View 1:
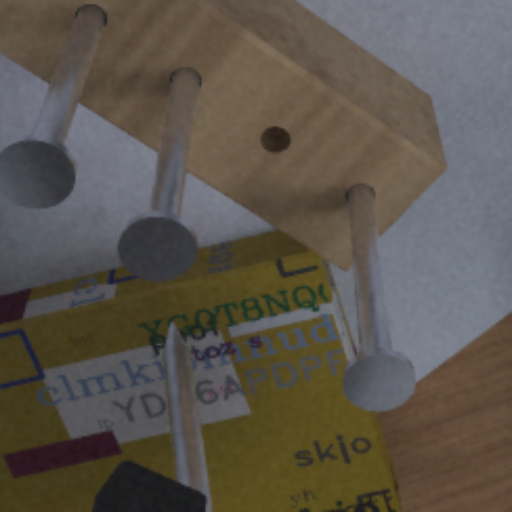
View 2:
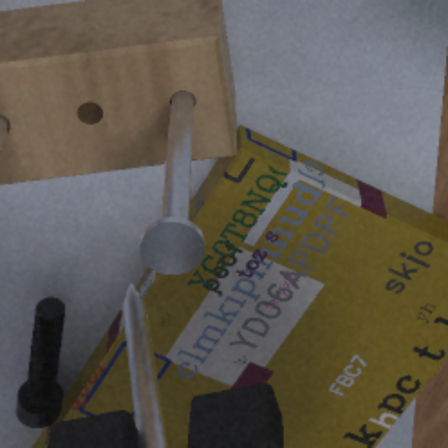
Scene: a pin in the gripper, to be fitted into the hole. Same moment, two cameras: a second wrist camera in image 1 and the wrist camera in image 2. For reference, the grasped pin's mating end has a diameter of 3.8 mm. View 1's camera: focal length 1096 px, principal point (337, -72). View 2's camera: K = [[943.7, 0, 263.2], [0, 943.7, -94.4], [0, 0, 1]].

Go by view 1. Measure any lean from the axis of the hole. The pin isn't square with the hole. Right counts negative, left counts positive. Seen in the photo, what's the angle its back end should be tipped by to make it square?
11.0°
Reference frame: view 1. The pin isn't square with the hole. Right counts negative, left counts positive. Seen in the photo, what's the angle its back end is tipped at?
-11.0°
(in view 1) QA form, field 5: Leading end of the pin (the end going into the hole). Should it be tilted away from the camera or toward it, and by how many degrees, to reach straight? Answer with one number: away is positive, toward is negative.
2.8°
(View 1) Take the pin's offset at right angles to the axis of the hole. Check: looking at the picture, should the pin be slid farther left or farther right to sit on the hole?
Farther right
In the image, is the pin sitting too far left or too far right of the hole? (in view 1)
Left
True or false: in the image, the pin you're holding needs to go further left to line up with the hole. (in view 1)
False
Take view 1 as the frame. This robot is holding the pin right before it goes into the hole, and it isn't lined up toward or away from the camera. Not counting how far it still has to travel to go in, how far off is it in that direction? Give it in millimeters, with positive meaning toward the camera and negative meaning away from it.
-24 mm
